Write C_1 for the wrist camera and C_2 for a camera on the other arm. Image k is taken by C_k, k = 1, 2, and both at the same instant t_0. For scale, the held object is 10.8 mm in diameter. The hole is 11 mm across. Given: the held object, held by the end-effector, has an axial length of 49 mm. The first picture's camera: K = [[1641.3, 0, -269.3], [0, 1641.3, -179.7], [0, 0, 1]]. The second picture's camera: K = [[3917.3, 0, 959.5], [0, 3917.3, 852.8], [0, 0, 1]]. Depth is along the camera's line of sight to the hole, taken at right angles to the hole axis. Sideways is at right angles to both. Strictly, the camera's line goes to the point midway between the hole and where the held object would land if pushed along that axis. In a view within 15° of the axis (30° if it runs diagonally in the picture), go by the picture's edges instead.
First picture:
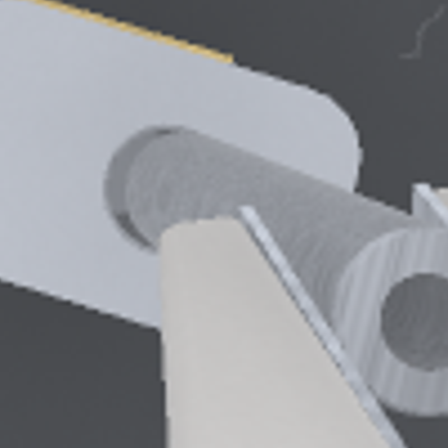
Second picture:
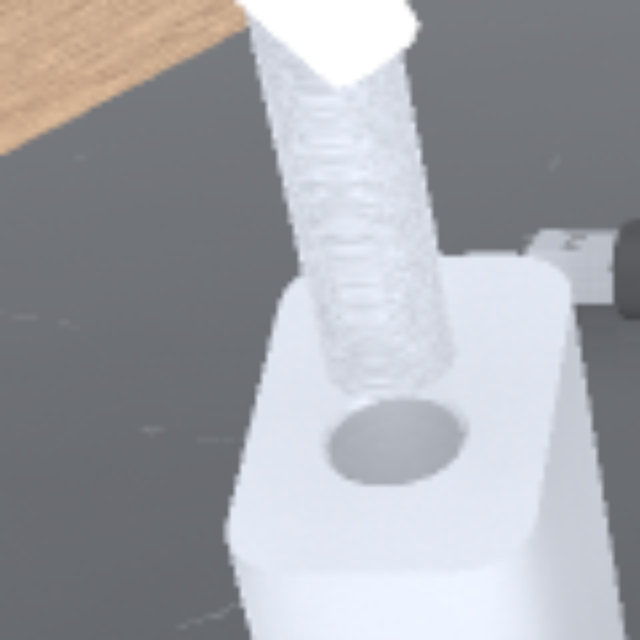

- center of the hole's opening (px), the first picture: (168, 190)
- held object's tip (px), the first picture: (187, 193)
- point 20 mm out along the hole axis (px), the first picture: (236, 227)
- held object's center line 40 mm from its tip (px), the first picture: (366, 289)
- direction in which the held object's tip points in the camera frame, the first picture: [-0.01, 0.08, 1.00]
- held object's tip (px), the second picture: (389, 355)
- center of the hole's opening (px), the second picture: (394, 437)
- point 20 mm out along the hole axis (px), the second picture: (355, 243)
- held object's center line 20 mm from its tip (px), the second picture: (349, 154)
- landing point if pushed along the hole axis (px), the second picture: (404, 430)
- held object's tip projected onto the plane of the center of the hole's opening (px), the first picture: (162, 180)

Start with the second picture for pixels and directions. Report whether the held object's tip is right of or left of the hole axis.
right

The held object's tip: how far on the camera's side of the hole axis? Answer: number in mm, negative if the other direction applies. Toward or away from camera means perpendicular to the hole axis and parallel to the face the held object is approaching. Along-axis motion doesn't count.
-0.6

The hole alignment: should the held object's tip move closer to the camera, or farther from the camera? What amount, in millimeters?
closer, 0.6 mm

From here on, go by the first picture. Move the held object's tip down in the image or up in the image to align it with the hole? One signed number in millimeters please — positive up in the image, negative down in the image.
-0.5

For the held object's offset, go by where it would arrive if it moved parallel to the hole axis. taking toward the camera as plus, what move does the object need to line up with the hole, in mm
-0.9 mm

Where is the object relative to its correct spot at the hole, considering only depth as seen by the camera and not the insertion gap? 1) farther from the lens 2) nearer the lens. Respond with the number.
2
